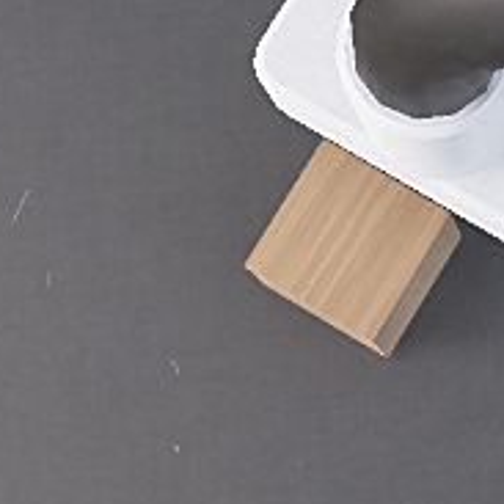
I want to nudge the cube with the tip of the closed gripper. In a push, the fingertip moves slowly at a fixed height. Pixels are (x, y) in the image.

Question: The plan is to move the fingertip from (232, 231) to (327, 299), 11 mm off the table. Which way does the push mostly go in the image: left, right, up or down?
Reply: right

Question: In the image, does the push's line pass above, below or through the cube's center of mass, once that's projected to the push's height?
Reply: Below it

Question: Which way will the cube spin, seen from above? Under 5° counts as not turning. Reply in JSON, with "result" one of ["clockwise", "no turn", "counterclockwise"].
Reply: {"result": "counterclockwise"}
